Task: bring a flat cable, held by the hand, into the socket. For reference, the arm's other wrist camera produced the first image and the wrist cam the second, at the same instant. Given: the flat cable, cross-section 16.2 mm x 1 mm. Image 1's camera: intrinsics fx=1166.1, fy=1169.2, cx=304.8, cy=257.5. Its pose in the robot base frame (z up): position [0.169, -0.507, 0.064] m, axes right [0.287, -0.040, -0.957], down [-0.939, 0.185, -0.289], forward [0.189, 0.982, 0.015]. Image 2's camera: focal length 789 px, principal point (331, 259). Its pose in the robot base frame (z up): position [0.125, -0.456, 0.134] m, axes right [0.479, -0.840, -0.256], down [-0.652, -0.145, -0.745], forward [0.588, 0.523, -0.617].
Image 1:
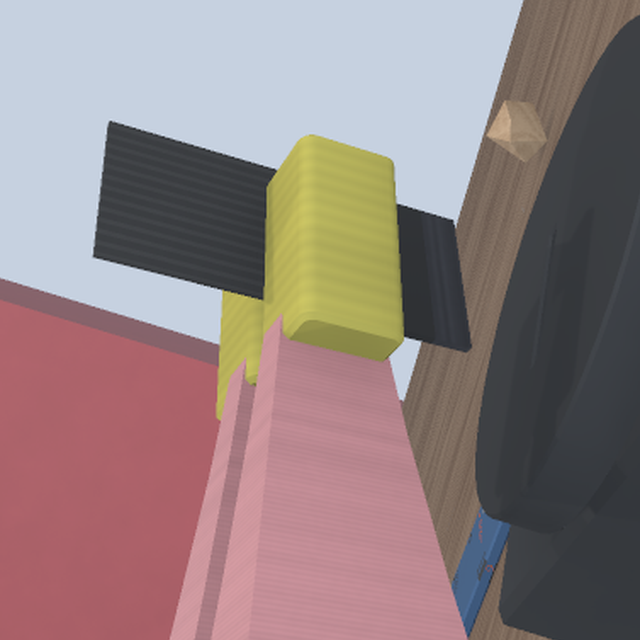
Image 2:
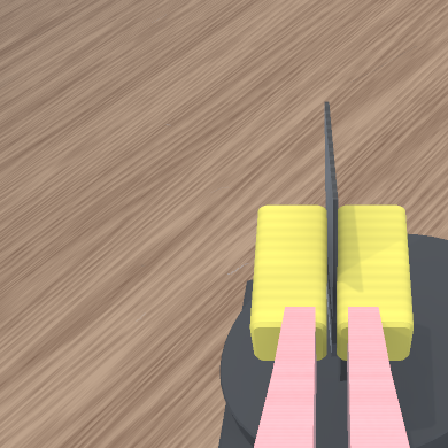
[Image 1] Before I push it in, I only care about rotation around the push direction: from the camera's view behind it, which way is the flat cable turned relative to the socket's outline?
Counterclockwise
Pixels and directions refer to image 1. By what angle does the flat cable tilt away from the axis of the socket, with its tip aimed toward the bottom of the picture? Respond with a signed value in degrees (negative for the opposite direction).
-1
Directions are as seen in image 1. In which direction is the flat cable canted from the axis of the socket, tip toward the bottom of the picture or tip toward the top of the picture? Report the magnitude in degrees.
1° up
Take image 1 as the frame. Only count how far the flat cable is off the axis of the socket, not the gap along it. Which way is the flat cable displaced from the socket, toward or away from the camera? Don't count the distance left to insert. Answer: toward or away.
toward
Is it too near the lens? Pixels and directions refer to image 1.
Yes
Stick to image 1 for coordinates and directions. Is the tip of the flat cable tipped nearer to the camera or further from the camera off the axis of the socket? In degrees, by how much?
21° further
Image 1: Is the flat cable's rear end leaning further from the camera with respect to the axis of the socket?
no
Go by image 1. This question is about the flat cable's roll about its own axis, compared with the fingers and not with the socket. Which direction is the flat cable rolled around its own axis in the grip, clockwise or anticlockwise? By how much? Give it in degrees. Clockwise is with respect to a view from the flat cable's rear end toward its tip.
4° anticlockwise
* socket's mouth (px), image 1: (544, 292)
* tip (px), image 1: (460, 283)
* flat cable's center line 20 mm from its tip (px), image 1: (278, 234)
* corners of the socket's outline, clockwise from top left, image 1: (556, 222), (538, 354), (531, 366), (549, 235)
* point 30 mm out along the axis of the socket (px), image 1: (261, 206)
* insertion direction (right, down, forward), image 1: [0.96, 0.29, -0.02]
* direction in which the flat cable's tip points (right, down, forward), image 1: [0.91, 0.24, 0.34]
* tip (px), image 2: (331, 311)
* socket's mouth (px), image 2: (347, 339)
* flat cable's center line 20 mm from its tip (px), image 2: (331, 235)
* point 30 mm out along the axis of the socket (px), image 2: (296, 197)
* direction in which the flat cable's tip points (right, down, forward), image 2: [0.00, 0.58, 0.81]
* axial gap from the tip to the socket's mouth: 8.5 mm
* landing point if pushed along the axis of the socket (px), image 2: (344, 348)
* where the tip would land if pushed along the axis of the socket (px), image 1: (541, 308)
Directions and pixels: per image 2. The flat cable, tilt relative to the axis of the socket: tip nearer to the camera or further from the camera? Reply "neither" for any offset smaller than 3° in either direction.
further
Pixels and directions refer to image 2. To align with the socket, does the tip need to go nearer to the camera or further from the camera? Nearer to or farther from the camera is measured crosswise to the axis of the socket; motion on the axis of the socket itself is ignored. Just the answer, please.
further
